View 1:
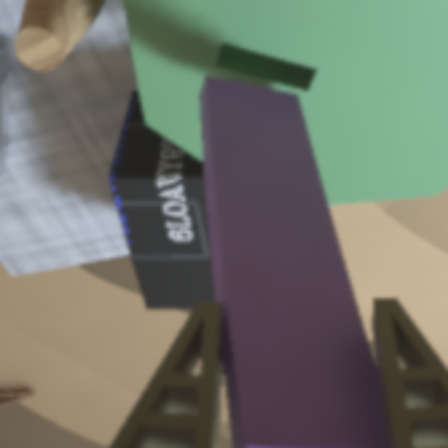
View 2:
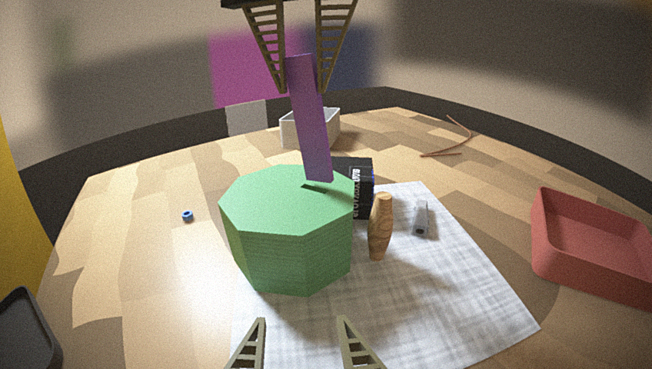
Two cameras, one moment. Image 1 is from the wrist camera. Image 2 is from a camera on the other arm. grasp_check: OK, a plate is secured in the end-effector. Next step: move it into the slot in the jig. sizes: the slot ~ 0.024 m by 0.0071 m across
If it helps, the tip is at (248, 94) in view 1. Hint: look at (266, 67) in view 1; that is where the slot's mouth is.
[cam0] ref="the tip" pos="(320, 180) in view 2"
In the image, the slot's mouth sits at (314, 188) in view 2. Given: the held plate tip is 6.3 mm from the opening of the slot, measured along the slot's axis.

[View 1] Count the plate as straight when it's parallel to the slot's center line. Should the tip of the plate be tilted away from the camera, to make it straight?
No

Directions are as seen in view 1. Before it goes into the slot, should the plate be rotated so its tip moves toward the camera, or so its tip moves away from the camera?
It should be rotated so its tip moves toward the camera.

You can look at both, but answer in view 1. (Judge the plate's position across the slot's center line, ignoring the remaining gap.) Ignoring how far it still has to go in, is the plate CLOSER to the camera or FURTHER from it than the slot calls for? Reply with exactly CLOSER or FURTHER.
FURTHER

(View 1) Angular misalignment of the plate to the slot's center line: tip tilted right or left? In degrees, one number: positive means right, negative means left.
-7

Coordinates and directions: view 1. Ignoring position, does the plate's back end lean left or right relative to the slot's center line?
right

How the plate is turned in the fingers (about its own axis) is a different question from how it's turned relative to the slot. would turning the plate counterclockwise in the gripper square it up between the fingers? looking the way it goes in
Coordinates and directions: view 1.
yes

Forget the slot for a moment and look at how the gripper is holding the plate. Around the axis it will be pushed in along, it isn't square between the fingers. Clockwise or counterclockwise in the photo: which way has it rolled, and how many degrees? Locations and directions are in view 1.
clockwise, 18 degrees
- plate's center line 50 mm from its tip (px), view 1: (274, 237)
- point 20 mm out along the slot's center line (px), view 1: (265, 115)
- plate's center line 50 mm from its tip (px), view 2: (309, 120)
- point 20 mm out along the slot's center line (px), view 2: (313, 166)
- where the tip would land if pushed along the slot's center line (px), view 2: (320, 186)
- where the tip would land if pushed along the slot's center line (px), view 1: (249, 80)

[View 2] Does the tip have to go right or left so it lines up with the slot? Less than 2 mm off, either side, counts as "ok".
left

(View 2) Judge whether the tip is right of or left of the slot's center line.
right

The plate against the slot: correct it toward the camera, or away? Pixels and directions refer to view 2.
toward the camera

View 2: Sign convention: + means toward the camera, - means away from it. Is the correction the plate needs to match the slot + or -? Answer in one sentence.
The correction is +.
